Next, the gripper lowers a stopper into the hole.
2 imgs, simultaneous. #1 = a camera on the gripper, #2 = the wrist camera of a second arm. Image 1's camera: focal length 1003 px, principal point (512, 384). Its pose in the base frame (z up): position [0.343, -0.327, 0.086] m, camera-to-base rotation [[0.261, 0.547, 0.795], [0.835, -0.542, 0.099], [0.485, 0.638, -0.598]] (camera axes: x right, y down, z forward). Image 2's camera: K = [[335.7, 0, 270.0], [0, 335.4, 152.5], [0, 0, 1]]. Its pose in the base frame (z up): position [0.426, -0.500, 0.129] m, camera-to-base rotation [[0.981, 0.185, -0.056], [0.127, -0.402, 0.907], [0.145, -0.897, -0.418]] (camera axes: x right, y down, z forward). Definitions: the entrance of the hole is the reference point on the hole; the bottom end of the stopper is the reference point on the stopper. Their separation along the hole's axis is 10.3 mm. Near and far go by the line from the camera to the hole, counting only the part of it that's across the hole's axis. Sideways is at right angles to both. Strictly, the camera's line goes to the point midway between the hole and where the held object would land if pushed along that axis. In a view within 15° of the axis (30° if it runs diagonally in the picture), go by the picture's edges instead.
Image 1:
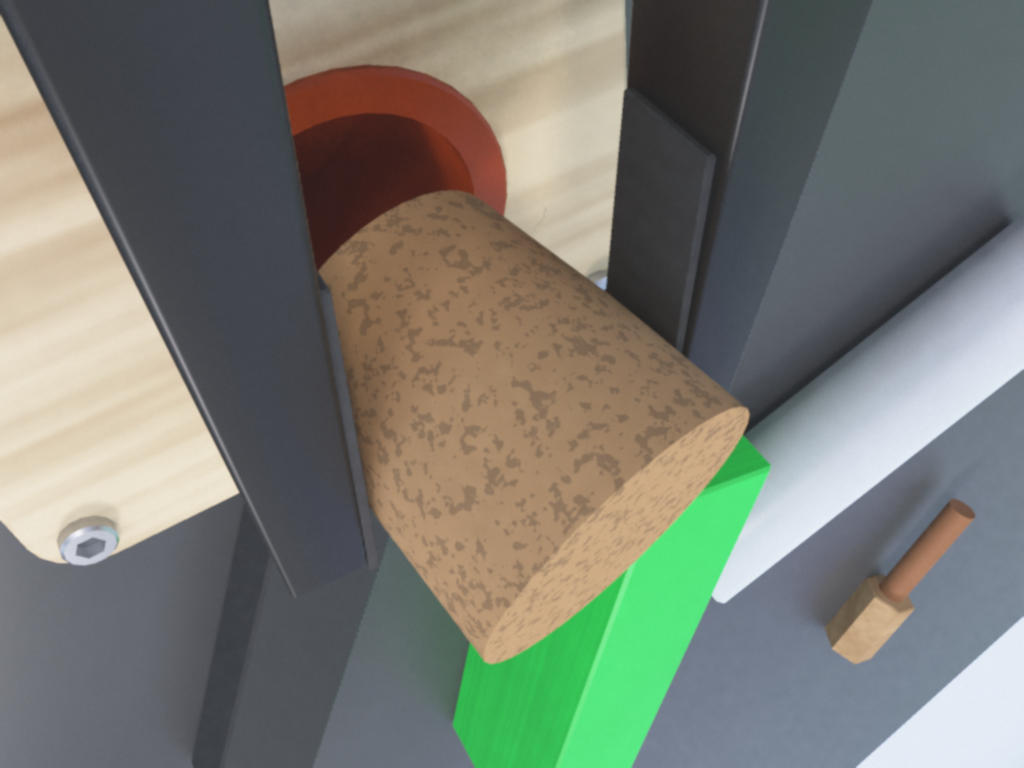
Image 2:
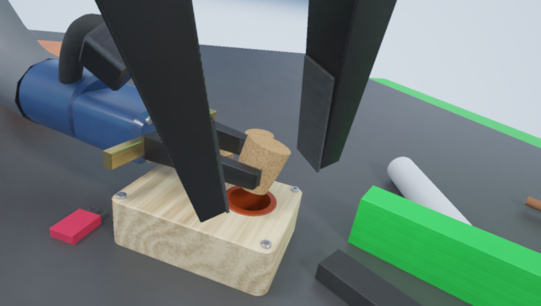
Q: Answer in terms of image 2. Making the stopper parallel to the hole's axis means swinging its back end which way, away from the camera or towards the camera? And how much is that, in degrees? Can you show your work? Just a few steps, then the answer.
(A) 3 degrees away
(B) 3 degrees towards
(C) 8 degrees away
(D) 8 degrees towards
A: If it were straight, the stopper would be seen about 60° from end-on
It's seen about 68° from end-on
Its back end leans 68 - 60 = 8° away from the camera, so its leading end points towards the camera
Final answer: D

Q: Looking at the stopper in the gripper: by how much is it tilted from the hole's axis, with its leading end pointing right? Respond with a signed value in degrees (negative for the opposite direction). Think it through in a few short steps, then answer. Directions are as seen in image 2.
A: Leading end at (250, 184)
20 mm back along its center line: (263, 155)
If it were straight, that would be at (254, 154)
The difference has a component of 9.3 px right
At about 1.69 px/mm, that's 9.3 / 1.69 = 5.5 mm
Its back end leans asin(5.5 / 20) = 16° that way, so its leading end points left
Final answer: -16

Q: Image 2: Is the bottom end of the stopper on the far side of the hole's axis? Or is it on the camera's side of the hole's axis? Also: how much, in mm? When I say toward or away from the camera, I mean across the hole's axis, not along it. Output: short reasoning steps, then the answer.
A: Image 2: leading end at (250, 184), hole at (250, 198)
Image 1: leading end at (391, 298), hole at (350, 241)
Let g be the gap along the axis, d the offset away from image 2's camera, and s the offset to the right in image 2
s ≈ -1.1 mm
In image 2 it looks 8.7 mm out along the axis: 0.84 g + 0.54 d = 8.7
In image 1 it looks 0.1 mm across the axis (right is positive): 1.0 d + 0.05 s = 0.1
Solving: g = 10.3 mm, d = 0.2 mm
Final answer: 0.2 mm to the far side

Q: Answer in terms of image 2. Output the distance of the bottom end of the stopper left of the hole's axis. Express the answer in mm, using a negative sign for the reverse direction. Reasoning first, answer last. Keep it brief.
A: Leading end at (250, 184), hole at (250, 198)
Gap along the axis ≈ 10.3 mm
Pushed straight in, it lands at (248, 198)
Its miss has a component of 1.8 px left
Scale that way ≈ 1.6 px/mm
Offset = 1.8 / 1.6 = 1.1 mm
Final answer: +1.1
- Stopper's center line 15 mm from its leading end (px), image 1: (504, 416)
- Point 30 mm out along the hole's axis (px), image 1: (504, 459)
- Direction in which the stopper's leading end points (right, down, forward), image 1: [-0.65, -0.67, 0.35]
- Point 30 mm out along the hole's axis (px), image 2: (256, 155)
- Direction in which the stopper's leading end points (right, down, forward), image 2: [-0.41, 0.87, 0.28]
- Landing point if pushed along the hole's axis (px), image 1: (346, 233)

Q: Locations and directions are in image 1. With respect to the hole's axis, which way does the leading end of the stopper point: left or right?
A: Left

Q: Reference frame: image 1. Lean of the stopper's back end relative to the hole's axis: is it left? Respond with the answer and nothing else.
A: No

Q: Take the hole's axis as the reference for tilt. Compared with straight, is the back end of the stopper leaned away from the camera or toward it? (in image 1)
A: Away from the camera

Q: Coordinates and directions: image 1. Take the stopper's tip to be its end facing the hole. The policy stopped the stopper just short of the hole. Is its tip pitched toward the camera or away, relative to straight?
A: Its tip is pitched toward the camera.
